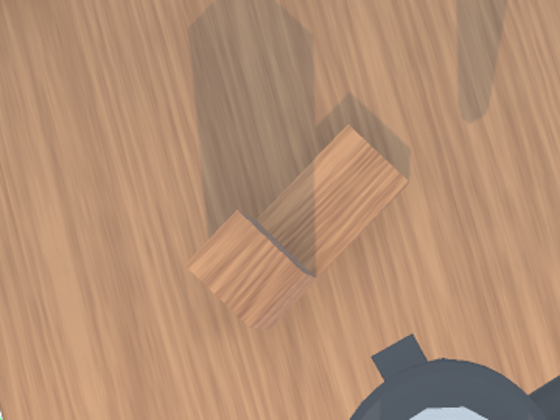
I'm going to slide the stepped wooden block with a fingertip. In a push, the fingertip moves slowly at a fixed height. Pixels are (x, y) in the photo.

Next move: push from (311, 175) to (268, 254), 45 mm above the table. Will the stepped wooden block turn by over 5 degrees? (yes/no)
no
